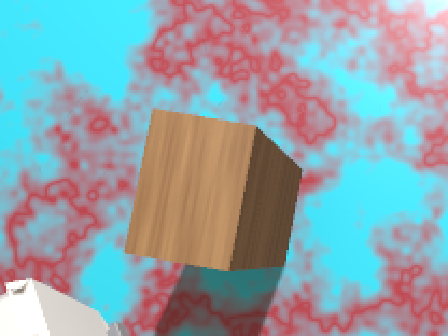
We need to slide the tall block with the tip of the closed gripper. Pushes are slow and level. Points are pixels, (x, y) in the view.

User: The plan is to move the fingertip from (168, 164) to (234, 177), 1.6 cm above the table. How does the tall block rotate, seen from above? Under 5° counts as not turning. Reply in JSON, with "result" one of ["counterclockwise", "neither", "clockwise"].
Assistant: {"result": "clockwise"}
